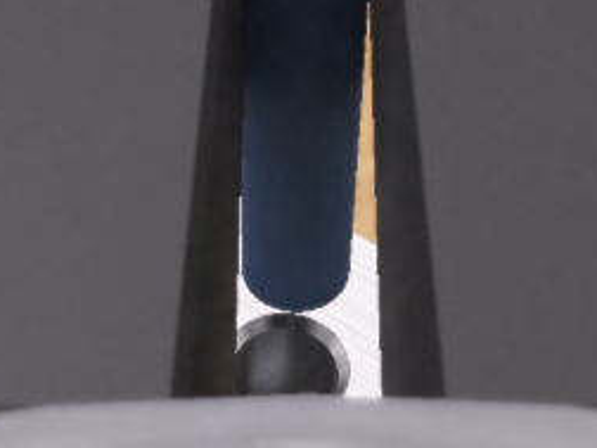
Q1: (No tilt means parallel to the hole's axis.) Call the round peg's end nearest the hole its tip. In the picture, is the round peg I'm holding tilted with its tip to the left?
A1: No

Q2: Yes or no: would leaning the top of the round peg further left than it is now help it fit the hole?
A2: no

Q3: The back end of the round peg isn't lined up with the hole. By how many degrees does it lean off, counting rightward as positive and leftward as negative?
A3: -3°
